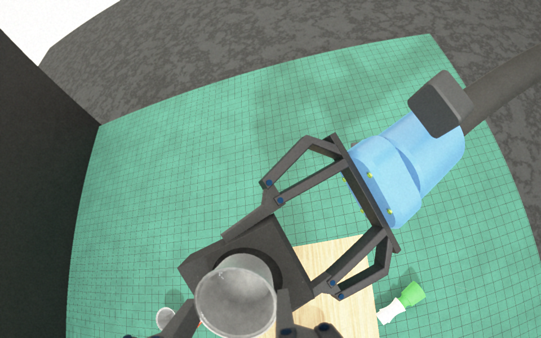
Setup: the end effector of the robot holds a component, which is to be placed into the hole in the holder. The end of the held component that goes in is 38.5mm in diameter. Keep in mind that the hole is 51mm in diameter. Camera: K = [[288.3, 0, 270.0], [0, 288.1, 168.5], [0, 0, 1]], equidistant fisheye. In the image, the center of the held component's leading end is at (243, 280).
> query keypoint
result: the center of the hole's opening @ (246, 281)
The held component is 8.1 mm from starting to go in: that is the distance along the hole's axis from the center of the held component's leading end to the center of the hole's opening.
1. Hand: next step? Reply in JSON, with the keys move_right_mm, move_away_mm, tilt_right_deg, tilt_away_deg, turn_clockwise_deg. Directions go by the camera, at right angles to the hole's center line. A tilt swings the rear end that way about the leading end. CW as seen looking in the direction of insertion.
{"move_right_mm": 2.1, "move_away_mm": 4.2, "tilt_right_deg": 0, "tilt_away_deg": 0, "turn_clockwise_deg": 0}

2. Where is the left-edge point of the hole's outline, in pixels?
(211, 270)

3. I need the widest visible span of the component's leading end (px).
57

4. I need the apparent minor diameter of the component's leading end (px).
50

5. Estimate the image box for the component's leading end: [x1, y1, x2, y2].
[215, 253, 272, 304]

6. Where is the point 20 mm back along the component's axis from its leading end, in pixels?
(239, 292)

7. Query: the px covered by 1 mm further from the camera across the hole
1.3

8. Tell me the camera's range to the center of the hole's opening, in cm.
20.7 cm

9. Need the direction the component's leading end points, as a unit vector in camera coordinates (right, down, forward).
[0.04, -0.02, 1.00]

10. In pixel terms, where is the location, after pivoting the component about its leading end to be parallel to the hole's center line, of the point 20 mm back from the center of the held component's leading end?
(239, 292)

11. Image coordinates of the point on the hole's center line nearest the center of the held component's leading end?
(245, 286)
